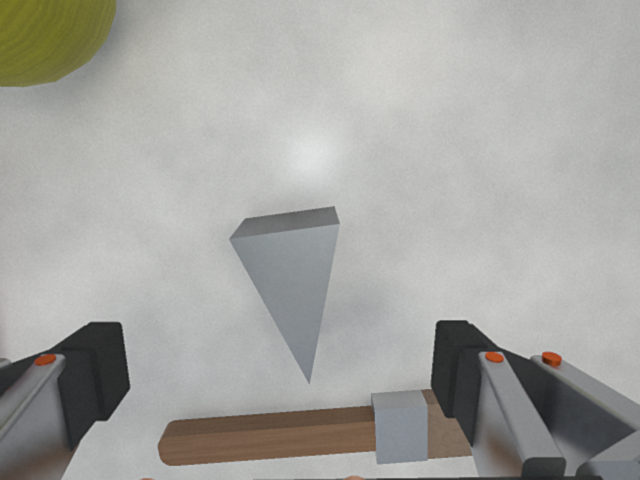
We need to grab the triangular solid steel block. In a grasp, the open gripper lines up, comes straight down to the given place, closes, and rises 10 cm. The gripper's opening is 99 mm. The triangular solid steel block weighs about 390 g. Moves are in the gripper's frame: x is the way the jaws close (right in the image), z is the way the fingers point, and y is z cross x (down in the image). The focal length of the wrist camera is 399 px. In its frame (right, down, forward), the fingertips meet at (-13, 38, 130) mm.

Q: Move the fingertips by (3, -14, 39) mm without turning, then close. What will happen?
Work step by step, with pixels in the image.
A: Open fingertips: (172, 273) and (414, 272)
Their height above the table: 25 mm
Way in: clear.
The fingers overlap it by 12 mm from their tips.
Width at the pads: 35 mm
Once gripped, the pads press on it about 15° from head-on.
Weight: about 390 g
Center of mass: (295, 270), 2 mm horizontally from the middle of where it's gripped
The pads can hold that.
Answer: It's held firmly, and lifts cleanly.
